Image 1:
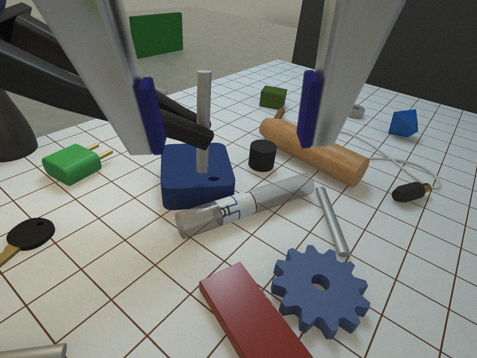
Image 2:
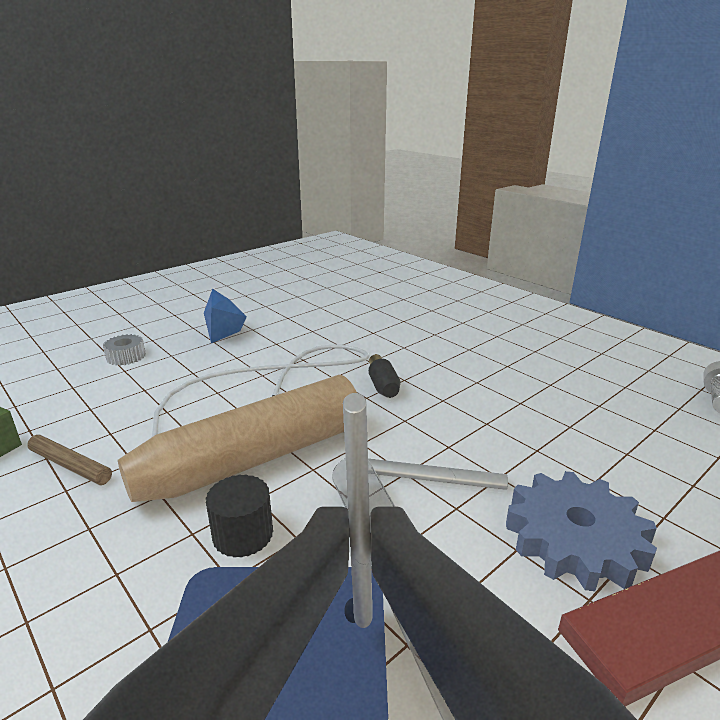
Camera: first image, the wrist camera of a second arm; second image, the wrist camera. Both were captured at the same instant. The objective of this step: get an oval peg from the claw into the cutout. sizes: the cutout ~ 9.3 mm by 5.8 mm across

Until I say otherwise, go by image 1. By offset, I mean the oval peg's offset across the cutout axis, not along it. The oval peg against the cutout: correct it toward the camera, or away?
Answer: away

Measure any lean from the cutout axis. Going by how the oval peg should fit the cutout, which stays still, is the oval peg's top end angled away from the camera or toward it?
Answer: The top end is angled 2 degrees away from the camera.

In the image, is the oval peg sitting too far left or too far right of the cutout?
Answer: Left
